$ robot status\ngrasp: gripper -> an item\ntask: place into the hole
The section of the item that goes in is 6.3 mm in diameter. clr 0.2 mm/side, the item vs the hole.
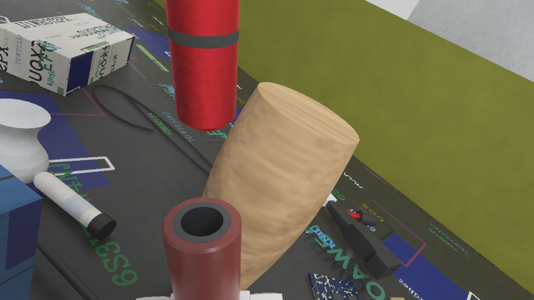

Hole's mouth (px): [202, 221]
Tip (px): [207, 120]
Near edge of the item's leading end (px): [208, 131]
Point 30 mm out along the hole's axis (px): [186, 12]
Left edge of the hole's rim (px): [180, 222]
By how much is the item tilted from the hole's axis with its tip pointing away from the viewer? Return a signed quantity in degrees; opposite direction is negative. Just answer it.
5
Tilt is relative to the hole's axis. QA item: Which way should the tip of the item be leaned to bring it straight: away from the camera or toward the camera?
The tip should be leaned 5° toward the camera.
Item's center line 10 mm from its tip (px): [203, 24]
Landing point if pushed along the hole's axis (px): [213, 242]
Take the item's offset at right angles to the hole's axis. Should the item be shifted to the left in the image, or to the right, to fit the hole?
It should be shifted to the left.
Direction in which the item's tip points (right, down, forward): [-0.08, 0.75, 0.65]
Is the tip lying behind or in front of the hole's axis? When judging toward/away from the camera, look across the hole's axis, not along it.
In front
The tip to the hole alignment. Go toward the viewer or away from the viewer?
Away
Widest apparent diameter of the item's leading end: 40 px
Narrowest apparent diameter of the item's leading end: 21 px
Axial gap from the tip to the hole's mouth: 0.0200 m
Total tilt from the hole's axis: 5 degrees
